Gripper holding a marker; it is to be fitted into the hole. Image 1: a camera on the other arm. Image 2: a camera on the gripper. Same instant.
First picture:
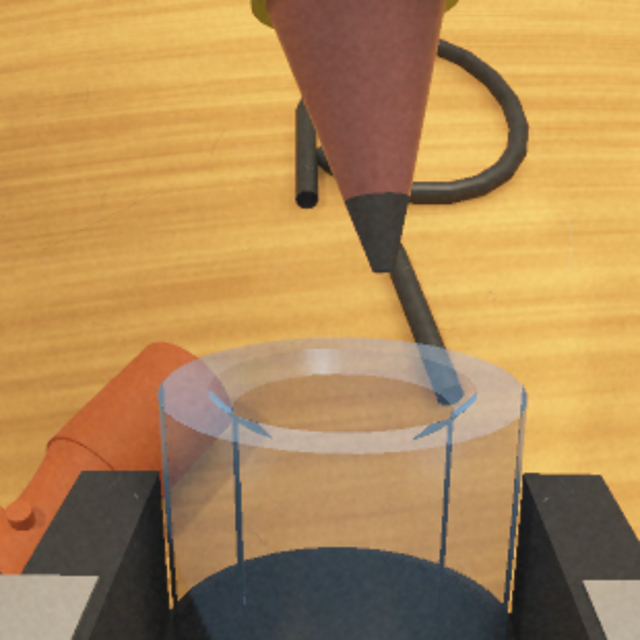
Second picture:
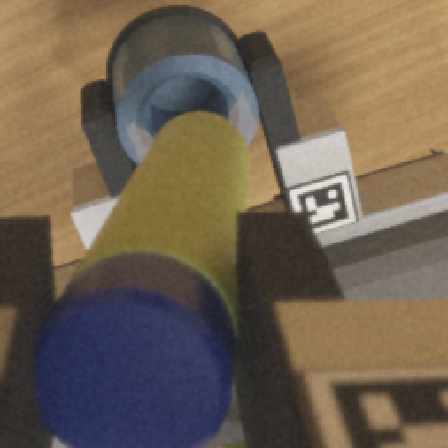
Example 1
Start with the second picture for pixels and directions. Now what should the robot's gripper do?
Tilt the marker's rear end 6.5 degrees to the right and 19.8 degrees further from the camera, pivoting on its leading end. Shift the marker 3.3 mm to the left. Then push it straight in.
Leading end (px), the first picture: [383, 271]
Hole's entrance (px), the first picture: [342, 385]
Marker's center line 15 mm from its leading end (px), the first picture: [367, 105]
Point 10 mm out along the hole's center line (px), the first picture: [344, 274]
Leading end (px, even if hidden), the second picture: [207, 135]
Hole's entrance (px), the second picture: [188, 119]
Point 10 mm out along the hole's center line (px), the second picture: [193, 140]
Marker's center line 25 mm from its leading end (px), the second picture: [199, 159]
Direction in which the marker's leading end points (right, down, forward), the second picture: [0.09, -0.36, 0.93]
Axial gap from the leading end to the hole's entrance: 10.3 mm
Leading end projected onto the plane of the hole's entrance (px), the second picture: [201, 113]
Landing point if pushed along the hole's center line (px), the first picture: [381, 385]
